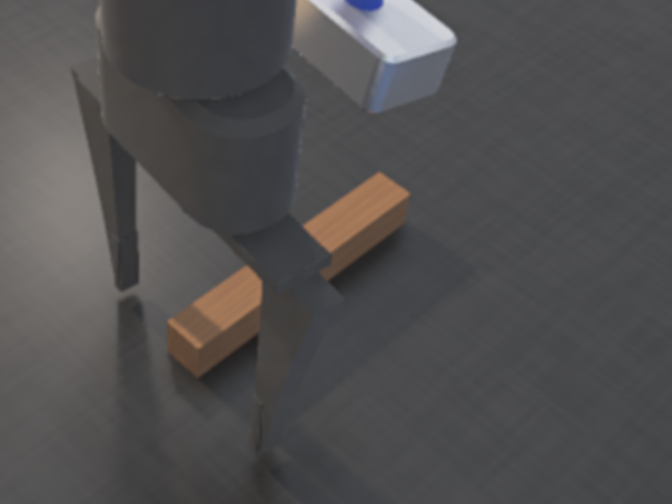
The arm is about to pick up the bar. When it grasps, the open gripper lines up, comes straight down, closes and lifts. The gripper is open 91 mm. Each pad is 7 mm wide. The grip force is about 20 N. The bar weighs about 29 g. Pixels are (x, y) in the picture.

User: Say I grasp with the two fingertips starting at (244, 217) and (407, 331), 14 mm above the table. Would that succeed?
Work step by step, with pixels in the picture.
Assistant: Way in: clear.
The fingers overlap it by 5 mm from their tips.
Width at the pads: 18 mm
Once gripped, the pads press on it head-on.
Weight: about 29 g
Center of mass: (293, 268), 4 mm horizontally from the middle of where it's gripped
The pads can hold that.
Answer: Yes
